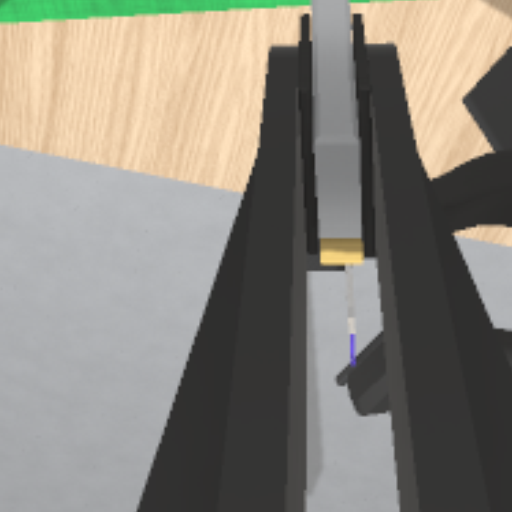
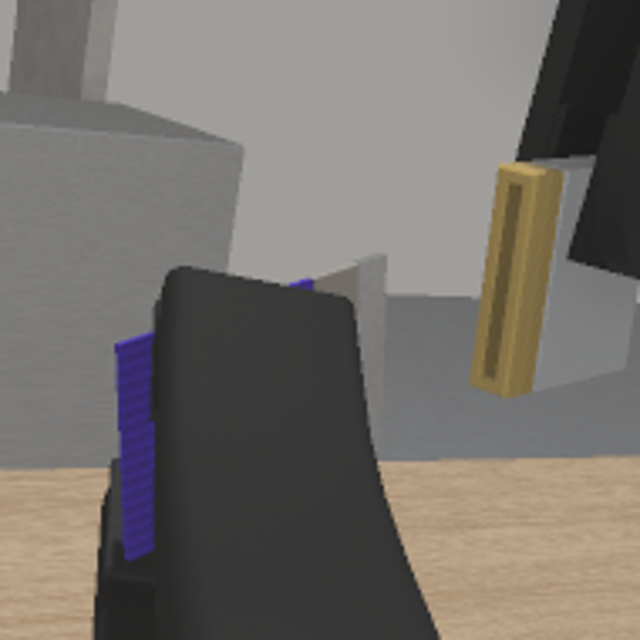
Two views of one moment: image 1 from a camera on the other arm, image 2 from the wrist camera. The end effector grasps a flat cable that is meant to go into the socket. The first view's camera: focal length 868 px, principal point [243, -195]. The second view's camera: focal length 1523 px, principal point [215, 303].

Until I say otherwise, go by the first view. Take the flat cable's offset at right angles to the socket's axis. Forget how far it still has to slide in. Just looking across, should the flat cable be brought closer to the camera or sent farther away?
closer
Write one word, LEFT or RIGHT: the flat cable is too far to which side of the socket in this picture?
RIGHT
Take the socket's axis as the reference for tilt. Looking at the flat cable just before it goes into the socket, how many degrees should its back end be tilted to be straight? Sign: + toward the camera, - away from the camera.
+8°
